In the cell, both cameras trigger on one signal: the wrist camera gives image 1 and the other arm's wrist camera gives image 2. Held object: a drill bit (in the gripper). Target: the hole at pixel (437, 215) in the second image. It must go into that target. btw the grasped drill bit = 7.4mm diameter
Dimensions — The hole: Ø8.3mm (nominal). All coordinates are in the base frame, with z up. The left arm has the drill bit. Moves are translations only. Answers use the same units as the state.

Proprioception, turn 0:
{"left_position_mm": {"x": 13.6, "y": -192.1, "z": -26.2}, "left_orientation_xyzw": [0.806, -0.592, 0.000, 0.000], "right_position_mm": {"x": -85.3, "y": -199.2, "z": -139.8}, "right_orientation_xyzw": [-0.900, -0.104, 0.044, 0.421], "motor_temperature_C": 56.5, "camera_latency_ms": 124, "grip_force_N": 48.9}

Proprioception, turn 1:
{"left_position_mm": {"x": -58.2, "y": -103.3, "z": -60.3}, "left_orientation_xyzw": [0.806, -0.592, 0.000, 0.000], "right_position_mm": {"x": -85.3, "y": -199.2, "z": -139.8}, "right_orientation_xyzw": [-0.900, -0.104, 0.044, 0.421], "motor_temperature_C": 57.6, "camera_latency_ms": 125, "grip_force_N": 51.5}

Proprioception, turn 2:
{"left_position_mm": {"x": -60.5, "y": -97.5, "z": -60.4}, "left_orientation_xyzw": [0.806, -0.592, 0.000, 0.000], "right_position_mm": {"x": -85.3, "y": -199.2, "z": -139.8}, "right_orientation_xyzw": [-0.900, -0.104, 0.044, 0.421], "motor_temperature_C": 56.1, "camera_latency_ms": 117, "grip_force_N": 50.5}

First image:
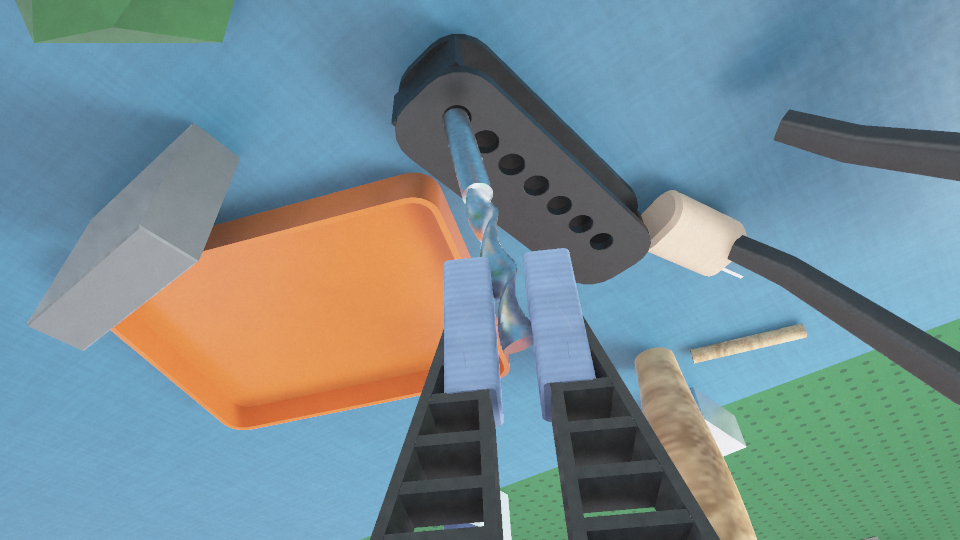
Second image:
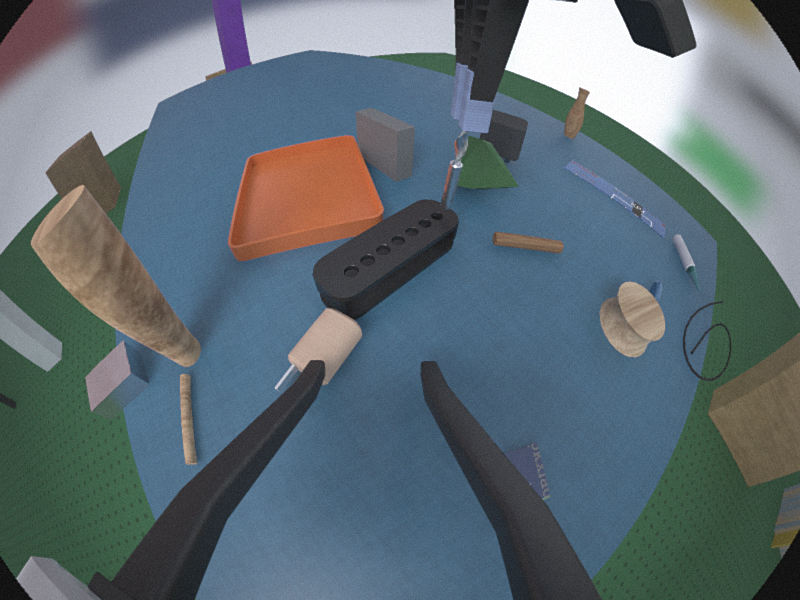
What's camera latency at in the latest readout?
117 ms
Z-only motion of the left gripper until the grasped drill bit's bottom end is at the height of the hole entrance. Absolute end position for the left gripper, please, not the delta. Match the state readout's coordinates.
{"x": -60.5, "y": -97.5, "z": -68.2}
